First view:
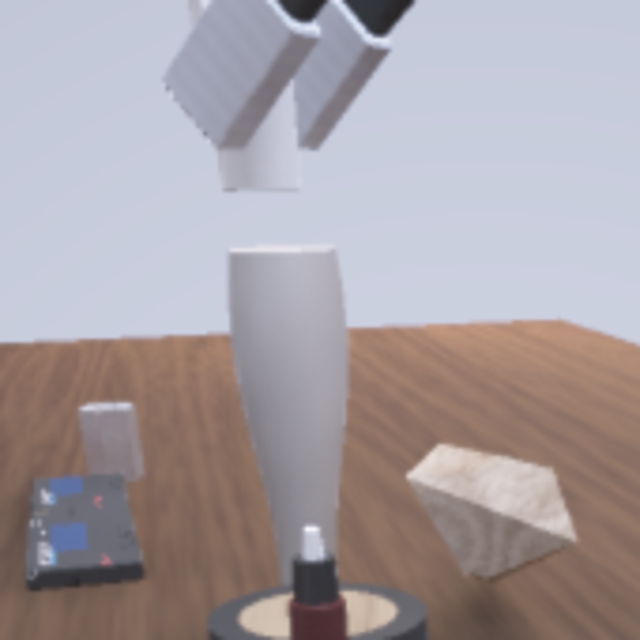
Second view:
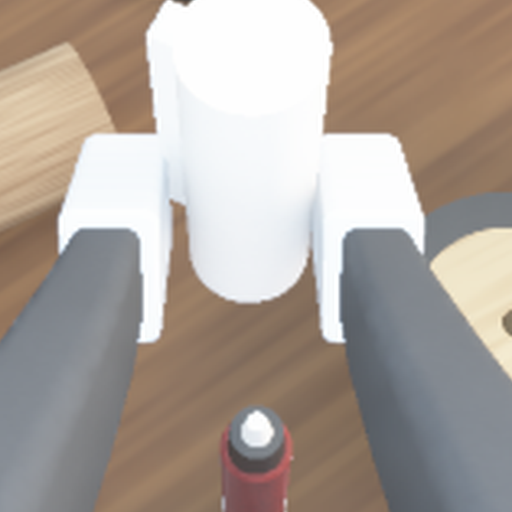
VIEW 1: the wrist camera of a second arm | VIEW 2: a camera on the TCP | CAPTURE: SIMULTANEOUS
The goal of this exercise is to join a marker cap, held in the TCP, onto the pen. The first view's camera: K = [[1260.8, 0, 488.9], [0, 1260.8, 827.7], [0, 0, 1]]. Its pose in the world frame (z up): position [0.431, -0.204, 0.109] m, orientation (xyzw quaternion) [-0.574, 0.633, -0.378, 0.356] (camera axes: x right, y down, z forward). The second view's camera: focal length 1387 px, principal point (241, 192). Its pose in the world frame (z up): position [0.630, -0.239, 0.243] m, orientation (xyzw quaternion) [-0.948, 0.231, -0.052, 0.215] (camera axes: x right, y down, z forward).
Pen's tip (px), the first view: (311, 528)
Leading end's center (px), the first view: (261, 190)
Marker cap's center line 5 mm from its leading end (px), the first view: (258, 154)
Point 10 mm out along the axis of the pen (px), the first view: (306, 472)
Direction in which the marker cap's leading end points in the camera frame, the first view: [0.02, 0.89, 0.46]
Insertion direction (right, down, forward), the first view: [0.02, 0.89, 0.46]
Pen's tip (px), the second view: (257, 421)
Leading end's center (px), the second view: (249, 247)
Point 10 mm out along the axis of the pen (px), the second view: (257, 400)
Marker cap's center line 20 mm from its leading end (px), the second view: (250, 162)
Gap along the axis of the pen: 54.1 mm
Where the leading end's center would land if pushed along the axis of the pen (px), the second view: (247, 399)
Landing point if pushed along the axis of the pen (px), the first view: (291, 529)
